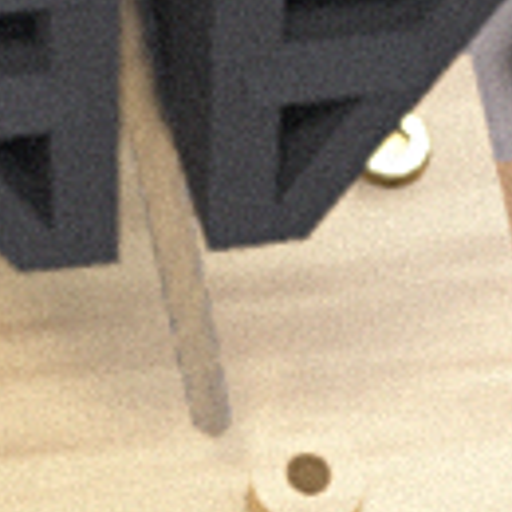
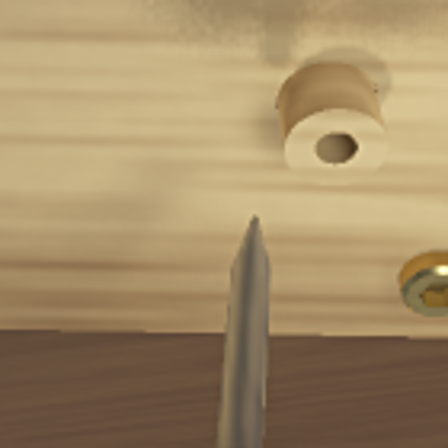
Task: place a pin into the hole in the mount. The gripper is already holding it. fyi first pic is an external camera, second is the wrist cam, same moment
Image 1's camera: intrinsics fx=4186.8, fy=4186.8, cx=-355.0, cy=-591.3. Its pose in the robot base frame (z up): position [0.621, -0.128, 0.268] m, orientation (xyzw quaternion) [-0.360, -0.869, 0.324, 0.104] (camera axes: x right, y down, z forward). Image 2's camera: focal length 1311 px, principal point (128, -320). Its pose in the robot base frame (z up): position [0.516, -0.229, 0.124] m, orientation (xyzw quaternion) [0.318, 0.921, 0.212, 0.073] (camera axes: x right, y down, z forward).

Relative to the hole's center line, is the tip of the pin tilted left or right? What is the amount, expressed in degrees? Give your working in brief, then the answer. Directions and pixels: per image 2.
Tip at (255, 217)
10 mm back along its center line: (241, 410)
If it were straight, that would be at (274, 398)
The difference has a component of 35.0 px left
At about 22.35 px/mm, that's 35.0 / 22.35 = 1.6 mm
Its back end leans asin(1.6 / 10) = 9° that way, so its tip points right
Answer: Right, 9 degrees
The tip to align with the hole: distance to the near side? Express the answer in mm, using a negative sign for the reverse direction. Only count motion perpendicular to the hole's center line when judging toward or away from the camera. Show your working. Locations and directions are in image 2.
Image 2: tip at (255, 217), hole at (336, 148)
Image 1: tip at (216, 436), hole at (308, 474)
Let g be the gap along the axis, d the offset away from image 2's camera, and s the offset to the right in image 2
s ≈ -4.8 mm
In image 2 it looks 2.7 mm out along the axis: 0.72 g + 0.69 d + 0.03 s = 2.7
In image 1 it looks 0.9 mm out along the axis: 0.44 g - 0.79 d + 0.44 s = 0.9
Solving: g = 5.0 mm, d = -1.1 mm
Answer: -1.1
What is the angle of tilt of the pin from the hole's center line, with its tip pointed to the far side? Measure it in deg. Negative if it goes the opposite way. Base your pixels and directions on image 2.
-5
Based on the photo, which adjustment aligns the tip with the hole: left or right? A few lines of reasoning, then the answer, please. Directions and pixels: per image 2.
Tip at (255, 217), hole at (336, 148)
Gap along the axis ≈ 4.9 mm
Pushed straight in, it lands at (247, 144)
Its miss has a component of 87.5 px left
Scale that way ≈ 18.32 px/mm
Offset = 87.5 / 18.32 = 4.8 mm
Answer: Right
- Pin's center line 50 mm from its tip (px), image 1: (127, 14)
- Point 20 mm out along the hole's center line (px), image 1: (338, 283)
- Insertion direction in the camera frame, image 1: [0.05, 0.64, 0.77]
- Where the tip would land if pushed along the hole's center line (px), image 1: (210, 480)
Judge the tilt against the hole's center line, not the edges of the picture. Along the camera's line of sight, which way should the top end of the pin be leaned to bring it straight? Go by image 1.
Away from the camera
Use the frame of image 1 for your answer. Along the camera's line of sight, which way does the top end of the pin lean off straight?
Toward the camera
